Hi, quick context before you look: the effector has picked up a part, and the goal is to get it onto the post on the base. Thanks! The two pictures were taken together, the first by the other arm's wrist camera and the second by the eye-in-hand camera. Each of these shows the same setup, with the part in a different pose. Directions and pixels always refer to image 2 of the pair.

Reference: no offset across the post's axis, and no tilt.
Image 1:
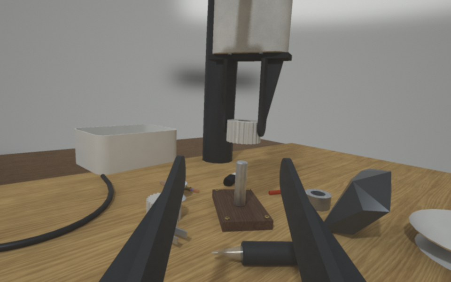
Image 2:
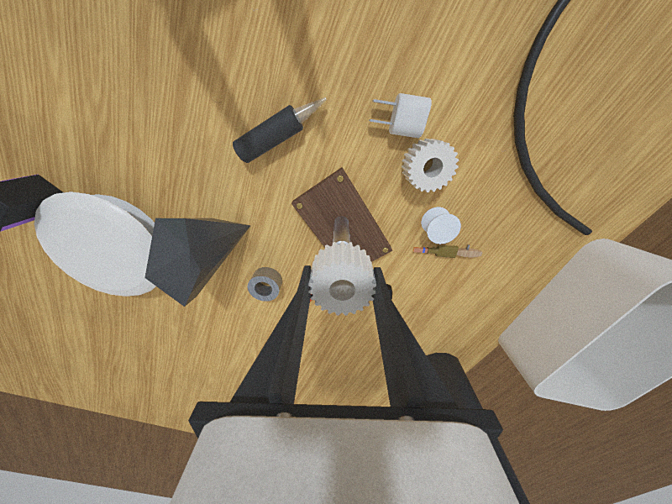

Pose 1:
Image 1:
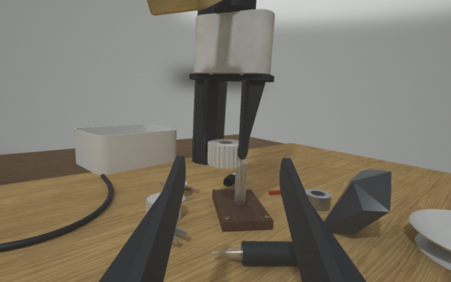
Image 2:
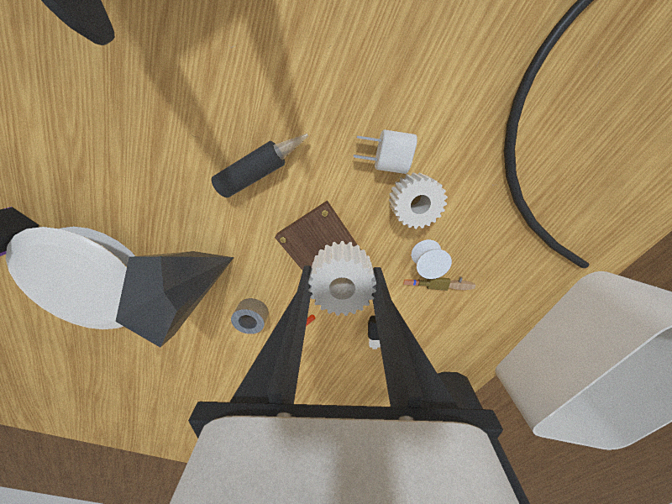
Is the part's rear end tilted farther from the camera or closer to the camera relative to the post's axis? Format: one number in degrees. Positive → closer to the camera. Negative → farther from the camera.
3
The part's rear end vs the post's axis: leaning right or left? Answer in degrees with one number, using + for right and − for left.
0
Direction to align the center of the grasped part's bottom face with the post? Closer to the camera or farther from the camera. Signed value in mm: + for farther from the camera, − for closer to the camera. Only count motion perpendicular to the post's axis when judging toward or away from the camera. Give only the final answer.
21.2
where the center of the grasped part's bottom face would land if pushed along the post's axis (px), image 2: [341, 267]
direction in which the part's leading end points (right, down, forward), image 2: [0.02, -0.43, 0.90]
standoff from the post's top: 1.1 mm

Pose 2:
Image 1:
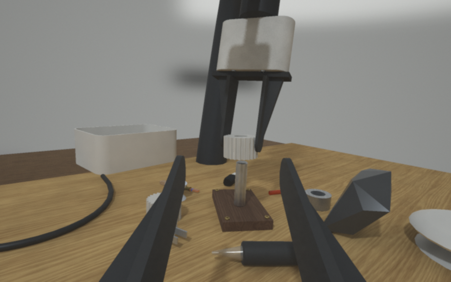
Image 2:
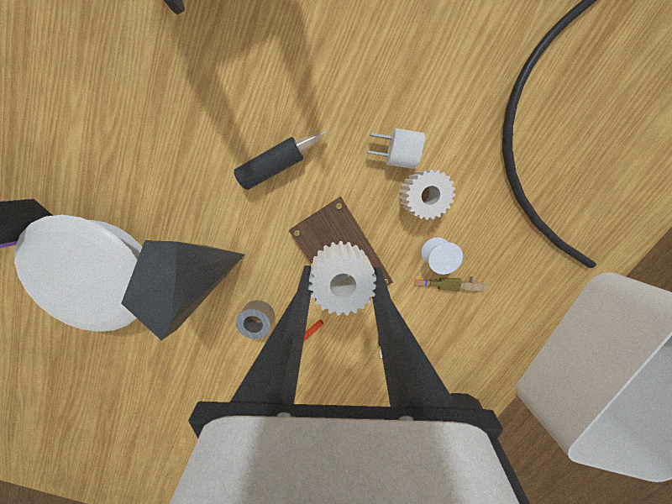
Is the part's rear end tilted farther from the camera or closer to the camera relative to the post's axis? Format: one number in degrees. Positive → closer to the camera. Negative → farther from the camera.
-1
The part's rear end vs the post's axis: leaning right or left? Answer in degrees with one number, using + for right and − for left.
3
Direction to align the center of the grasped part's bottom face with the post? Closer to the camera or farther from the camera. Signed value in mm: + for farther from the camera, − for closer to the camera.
6.0
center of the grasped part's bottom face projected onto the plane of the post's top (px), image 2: [340, 265]
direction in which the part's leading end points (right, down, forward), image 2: [-0.04, -0.31, 0.95]
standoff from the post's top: 7.3 mm

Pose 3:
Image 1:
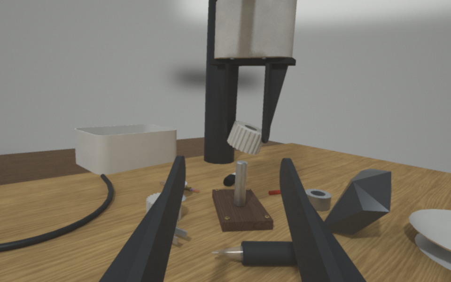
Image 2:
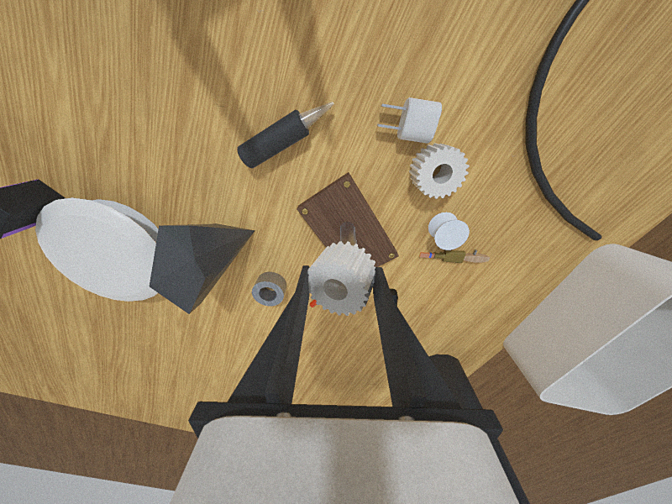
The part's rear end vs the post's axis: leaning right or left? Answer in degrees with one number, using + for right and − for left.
-19
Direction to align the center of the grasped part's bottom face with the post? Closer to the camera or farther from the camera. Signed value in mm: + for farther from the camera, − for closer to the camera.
4.6
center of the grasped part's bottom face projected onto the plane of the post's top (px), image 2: [347, 253]
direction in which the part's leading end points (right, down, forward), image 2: [0.35, -0.48, 0.81]
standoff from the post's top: 18.6 mm

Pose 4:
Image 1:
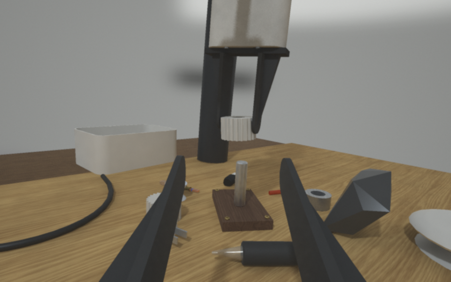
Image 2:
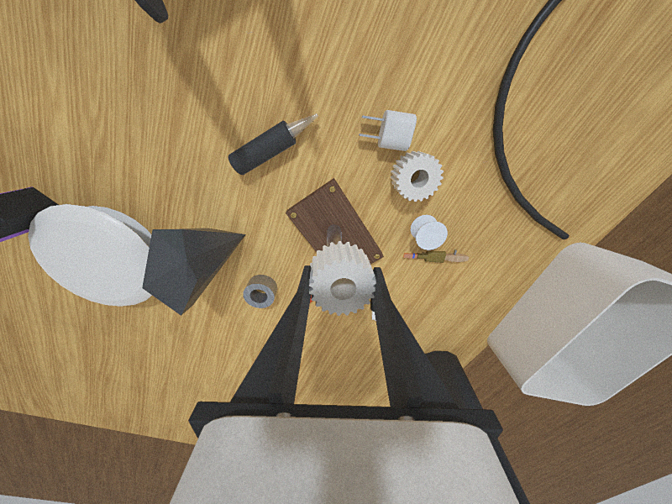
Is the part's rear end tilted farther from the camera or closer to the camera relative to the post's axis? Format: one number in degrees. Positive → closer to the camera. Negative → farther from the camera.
2
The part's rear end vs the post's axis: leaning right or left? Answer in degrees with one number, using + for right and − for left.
3
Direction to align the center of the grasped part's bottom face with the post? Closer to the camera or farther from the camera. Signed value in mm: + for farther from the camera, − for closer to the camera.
8.2
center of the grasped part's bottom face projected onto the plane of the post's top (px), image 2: [338, 248]
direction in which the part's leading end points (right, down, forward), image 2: [-0.07, -0.45, 0.89]
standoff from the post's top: 28.2 mm

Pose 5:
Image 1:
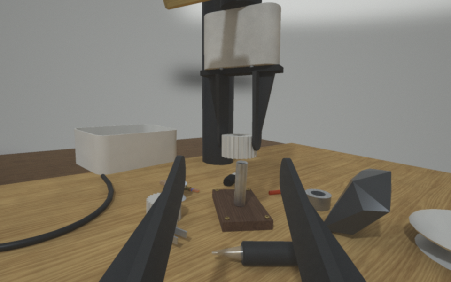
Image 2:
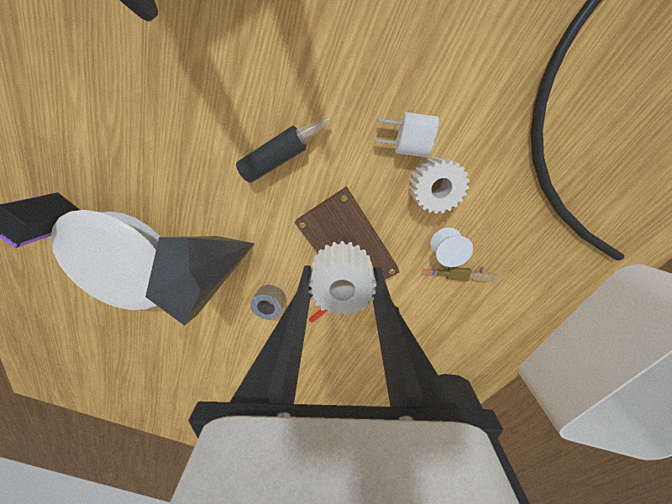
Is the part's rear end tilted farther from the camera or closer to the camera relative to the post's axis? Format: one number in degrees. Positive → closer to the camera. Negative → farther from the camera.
-2
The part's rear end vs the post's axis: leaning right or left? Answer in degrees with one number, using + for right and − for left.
4
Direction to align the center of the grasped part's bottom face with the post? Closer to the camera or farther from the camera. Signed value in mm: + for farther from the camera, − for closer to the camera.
10.4
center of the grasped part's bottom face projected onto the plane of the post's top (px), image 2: [342, 261]
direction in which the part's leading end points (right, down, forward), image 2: [0.02, -0.49, 0.87]
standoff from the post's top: 8.7 mm
